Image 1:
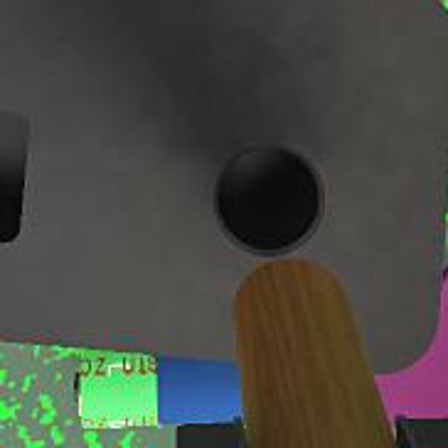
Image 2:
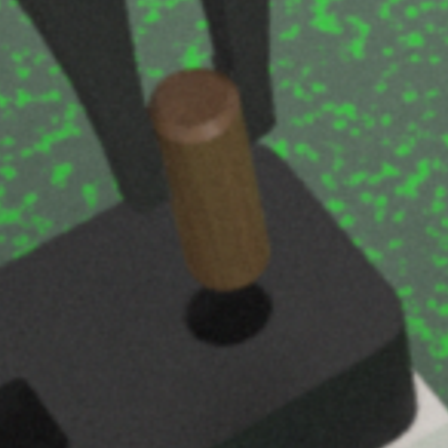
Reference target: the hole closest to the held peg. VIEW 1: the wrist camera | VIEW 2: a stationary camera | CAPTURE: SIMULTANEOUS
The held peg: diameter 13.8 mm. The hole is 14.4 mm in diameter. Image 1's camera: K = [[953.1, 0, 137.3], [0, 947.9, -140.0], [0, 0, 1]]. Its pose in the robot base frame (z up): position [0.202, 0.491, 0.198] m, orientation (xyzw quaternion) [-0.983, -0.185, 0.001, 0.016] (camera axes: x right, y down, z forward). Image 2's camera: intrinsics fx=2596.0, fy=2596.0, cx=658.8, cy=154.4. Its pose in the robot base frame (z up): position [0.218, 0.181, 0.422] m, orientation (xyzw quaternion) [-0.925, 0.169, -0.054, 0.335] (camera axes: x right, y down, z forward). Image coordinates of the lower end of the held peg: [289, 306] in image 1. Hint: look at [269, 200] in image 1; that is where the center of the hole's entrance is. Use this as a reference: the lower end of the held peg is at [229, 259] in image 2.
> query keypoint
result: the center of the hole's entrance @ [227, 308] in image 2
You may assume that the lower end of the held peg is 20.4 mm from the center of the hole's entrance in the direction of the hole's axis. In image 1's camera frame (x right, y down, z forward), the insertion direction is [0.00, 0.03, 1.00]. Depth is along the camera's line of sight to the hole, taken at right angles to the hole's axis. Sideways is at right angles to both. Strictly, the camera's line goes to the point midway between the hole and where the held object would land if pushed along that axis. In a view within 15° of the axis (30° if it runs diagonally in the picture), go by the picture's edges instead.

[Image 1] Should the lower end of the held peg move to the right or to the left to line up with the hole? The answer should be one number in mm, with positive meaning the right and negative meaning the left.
2.7

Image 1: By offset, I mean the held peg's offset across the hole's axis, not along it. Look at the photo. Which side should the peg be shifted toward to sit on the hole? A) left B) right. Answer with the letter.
B

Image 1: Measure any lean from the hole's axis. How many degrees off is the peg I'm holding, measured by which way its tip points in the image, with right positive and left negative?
5°

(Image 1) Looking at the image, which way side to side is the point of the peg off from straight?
Right

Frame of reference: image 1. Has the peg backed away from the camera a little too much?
Yes

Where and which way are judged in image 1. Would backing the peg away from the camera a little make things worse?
Yes

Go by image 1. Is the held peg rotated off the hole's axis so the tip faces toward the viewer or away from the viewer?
toward
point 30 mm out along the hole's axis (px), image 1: [308, 289]
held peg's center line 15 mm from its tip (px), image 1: [306, 383]
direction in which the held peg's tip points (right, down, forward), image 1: [0.04, -0.07, 1.00]
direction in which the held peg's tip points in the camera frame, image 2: [-0.02, 0.55, 0.83]
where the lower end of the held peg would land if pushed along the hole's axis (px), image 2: [245, 331]
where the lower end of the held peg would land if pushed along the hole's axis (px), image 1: [265, 243]
